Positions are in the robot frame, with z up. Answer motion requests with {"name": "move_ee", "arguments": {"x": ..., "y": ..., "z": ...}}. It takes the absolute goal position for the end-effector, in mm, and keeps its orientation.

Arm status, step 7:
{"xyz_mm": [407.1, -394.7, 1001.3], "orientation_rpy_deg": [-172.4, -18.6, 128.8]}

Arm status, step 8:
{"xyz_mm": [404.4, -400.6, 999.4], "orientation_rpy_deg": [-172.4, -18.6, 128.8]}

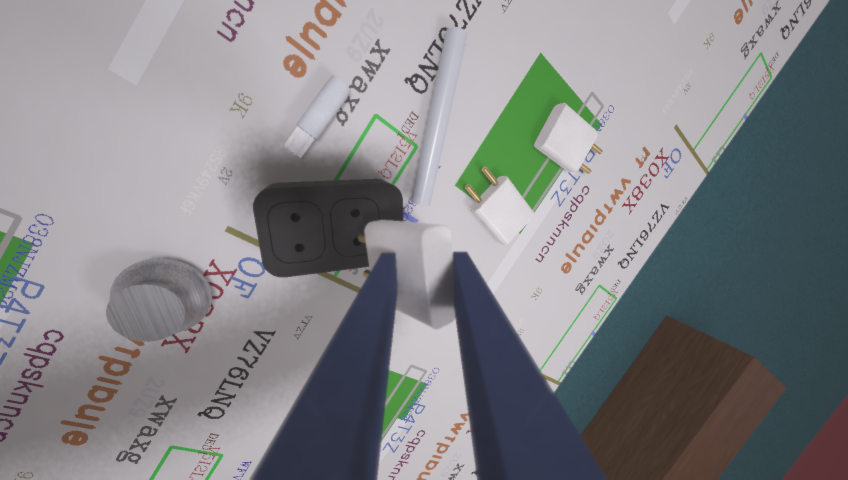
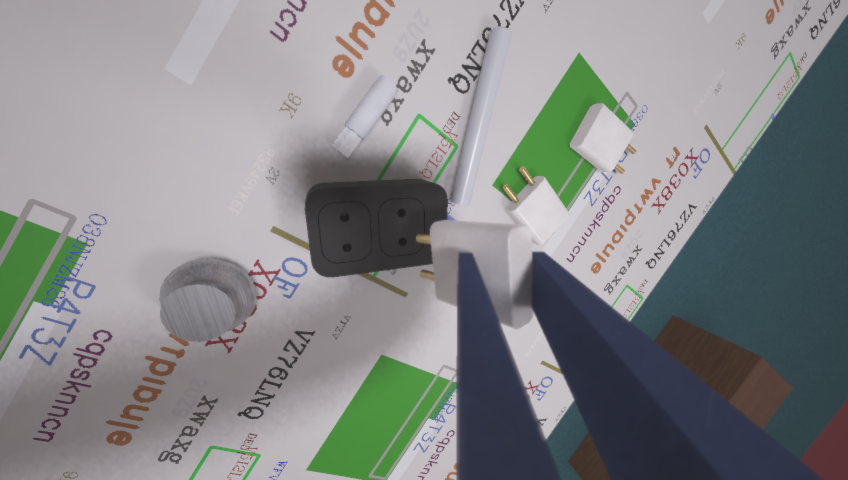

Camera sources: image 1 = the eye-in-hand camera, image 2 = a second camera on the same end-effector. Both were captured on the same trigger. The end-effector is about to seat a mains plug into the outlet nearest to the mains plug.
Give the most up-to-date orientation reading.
[-172.4, -18.6, 128.8]

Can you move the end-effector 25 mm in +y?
{"name": "move_ee", "arguments": {"x": 404.4, "y": -375.6, "z": 999.4}}
